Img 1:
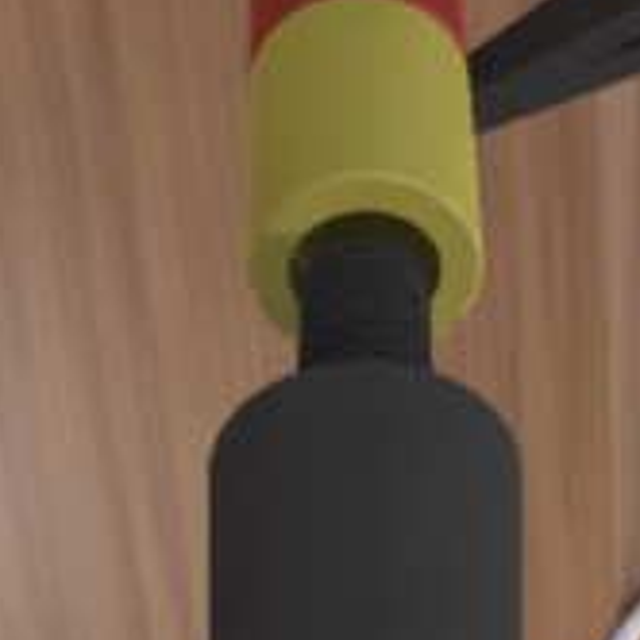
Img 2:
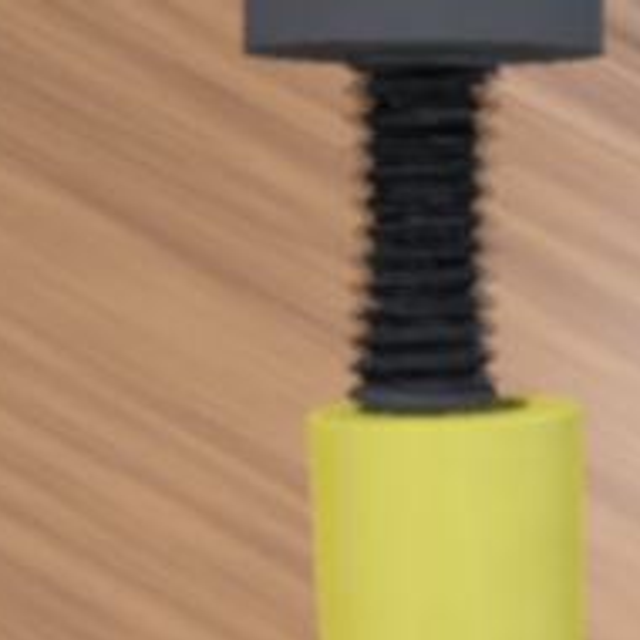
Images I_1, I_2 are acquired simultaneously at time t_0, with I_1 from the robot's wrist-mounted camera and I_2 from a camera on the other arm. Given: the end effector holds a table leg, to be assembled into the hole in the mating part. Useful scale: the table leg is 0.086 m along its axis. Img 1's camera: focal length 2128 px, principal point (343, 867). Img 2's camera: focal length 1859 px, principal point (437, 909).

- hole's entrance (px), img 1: (365, 272)
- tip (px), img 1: (364, 291)
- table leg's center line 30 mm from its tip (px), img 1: (365, 589)
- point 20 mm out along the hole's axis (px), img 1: (372, 470)
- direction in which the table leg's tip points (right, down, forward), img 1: [0.00, -0.81, 0.58]
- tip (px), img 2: (422, 400)
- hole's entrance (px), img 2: (443, 406)
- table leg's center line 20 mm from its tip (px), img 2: (423, 54)
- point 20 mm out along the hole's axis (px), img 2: (431, 58)
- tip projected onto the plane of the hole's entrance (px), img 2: (422, 406)
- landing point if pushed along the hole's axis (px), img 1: (364, 288)

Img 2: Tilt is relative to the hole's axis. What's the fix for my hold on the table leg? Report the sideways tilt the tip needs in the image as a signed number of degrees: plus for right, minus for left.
2°

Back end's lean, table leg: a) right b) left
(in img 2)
a

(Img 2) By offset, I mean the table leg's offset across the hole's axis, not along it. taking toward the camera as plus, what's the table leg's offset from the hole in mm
-0.7 mm

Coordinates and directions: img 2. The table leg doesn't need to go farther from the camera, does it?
No, it doesn't.
